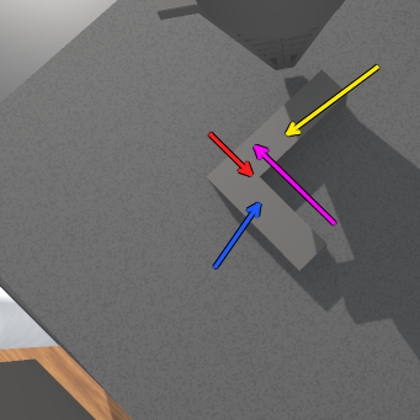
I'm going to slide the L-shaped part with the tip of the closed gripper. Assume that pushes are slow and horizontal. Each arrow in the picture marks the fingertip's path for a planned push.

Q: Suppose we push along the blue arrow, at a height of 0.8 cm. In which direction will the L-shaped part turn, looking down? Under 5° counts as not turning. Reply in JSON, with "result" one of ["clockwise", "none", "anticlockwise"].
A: {"result": "none"}
